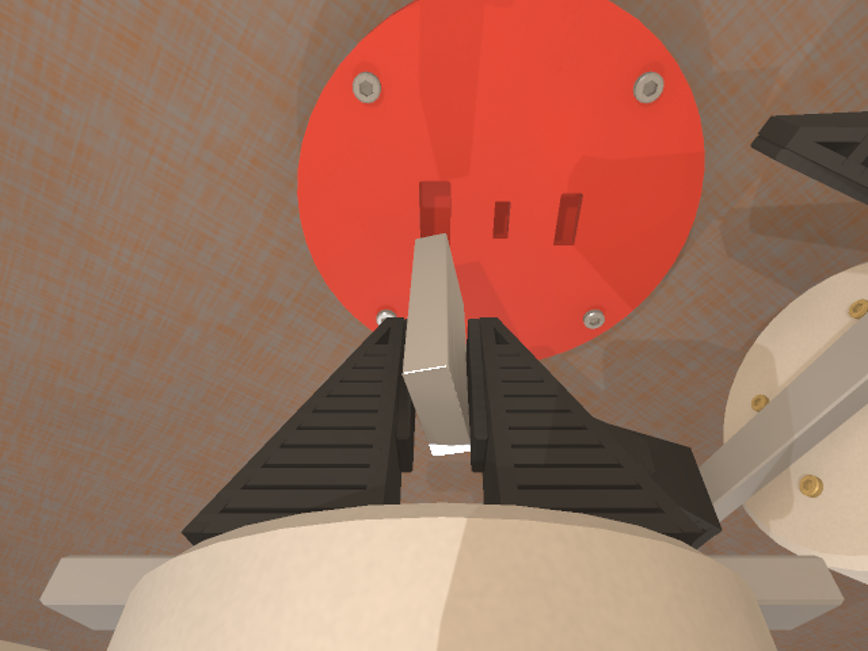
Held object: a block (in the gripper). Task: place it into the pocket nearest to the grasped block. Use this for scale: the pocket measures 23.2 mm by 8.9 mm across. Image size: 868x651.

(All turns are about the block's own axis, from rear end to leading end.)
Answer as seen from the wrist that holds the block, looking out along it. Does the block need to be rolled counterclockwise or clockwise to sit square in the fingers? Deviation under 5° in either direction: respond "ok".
clockwise

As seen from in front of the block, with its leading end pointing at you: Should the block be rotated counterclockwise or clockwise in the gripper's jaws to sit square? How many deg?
counterclockwise, 12.8°

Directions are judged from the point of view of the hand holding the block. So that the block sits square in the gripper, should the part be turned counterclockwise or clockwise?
clockwise

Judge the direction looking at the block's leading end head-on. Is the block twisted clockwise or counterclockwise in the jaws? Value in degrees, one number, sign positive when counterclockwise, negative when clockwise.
-12.8
